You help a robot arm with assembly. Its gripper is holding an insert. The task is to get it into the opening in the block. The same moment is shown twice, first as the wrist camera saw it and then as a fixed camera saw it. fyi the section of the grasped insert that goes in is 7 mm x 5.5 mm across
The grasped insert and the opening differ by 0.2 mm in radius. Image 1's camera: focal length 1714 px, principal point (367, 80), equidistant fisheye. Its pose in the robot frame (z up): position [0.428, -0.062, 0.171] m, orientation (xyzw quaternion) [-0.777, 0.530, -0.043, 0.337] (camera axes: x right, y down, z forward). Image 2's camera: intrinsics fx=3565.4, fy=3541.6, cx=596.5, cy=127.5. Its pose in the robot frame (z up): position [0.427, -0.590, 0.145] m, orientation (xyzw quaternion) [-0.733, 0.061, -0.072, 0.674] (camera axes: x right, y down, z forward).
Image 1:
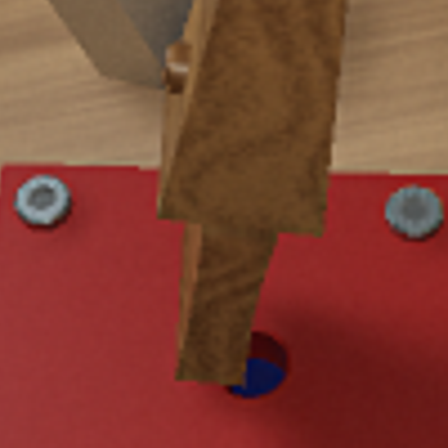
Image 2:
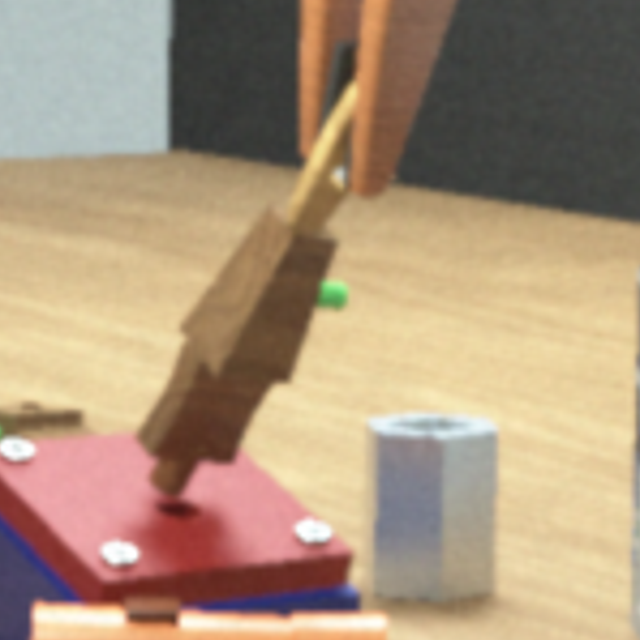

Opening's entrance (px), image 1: (250, 361)
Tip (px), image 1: (202, 355)
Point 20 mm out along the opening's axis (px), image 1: (239, 262)
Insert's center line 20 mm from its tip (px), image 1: (229, 221)
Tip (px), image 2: (165, 485)
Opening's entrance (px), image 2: (178, 507)
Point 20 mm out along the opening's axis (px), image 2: (197, 403)
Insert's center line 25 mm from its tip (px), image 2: (226, 370)
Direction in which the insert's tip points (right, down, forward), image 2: [-0.46, 0.83, 0.32]
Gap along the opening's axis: 1.9 mm
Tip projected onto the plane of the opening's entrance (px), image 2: (164, 495)
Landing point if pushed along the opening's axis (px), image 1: (203, 363)
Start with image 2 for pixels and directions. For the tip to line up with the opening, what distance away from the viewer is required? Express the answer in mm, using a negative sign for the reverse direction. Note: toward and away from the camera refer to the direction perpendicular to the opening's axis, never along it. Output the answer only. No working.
-3.8
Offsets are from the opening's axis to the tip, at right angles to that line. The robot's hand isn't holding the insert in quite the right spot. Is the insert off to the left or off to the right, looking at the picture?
It's off to the left.
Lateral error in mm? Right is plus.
-2.9 mm
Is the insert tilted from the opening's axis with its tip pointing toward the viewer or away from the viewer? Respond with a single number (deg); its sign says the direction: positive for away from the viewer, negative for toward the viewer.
2
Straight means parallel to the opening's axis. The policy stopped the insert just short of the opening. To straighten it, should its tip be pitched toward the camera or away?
Its tip should be pitched toward the camera.
